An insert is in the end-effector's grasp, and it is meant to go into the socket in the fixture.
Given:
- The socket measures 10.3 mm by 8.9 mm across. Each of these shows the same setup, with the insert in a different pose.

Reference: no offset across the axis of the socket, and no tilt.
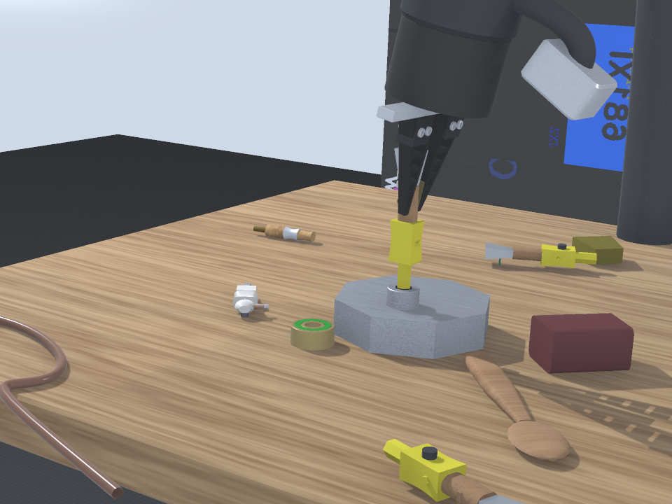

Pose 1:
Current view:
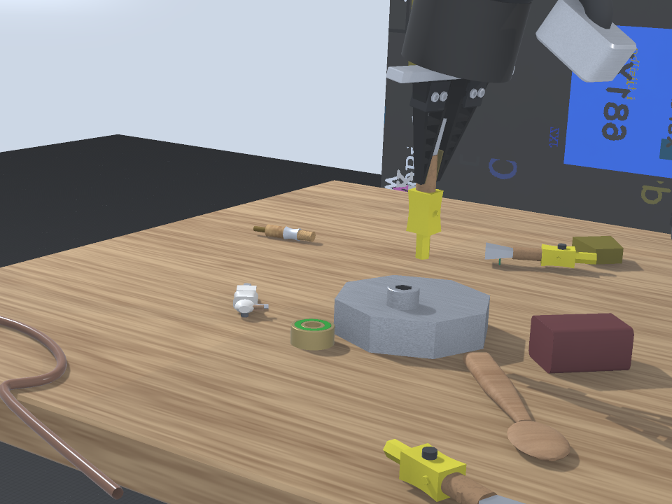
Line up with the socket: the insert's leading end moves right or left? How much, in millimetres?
9.9 mm left
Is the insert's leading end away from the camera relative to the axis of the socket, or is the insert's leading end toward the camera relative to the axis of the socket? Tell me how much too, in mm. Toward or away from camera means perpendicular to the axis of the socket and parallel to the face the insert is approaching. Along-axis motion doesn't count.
5.6 mm toward
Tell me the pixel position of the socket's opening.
(403, 287)
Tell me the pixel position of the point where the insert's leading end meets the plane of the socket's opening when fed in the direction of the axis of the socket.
(420, 291)
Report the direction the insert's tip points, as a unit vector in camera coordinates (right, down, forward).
[-0.02, 0.95, 0.32]

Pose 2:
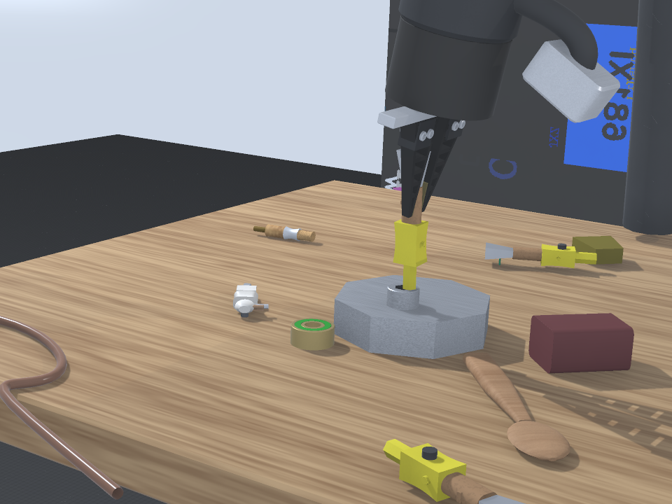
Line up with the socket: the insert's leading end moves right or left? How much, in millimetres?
3.4 mm left
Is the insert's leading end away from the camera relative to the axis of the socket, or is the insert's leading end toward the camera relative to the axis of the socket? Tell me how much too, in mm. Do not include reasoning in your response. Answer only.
1.6 mm toward
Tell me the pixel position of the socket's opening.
(403, 287)
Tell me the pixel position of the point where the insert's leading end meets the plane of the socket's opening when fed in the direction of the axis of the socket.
(409, 288)
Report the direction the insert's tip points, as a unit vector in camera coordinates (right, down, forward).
[-0.01, 0.96, 0.29]

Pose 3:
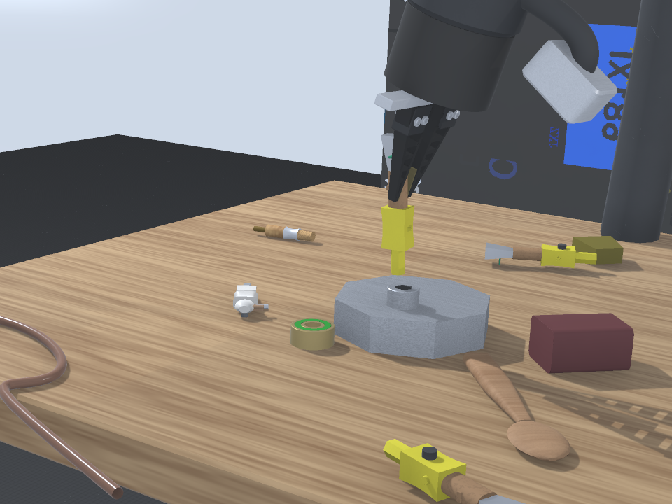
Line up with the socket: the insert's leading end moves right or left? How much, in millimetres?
3.8 mm right
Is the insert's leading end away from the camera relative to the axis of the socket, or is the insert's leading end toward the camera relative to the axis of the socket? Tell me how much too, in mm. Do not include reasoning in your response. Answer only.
1.3 mm away
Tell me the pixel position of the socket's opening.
(403, 287)
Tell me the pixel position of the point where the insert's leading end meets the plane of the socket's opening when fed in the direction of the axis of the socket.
(397, 286)
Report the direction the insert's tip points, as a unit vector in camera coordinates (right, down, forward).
[0.02, 0.97, 0.25]
